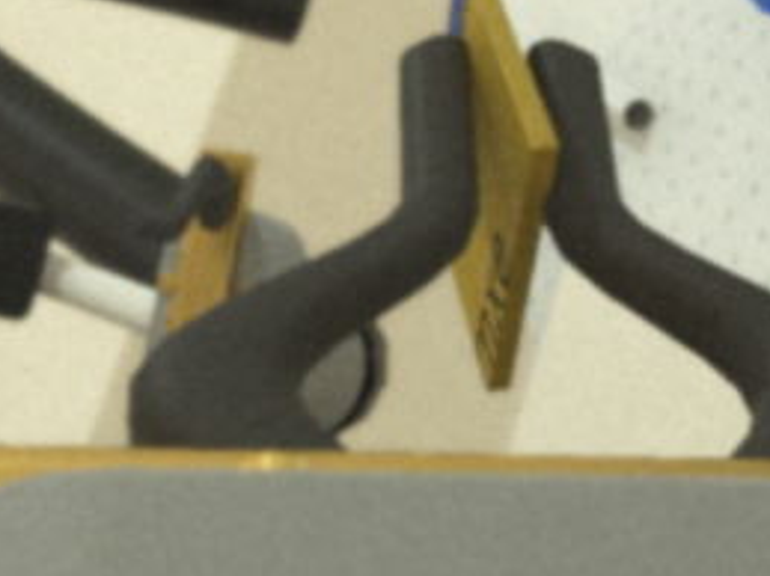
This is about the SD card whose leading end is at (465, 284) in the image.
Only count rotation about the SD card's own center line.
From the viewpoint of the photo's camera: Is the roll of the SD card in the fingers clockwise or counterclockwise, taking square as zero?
counterclockwise
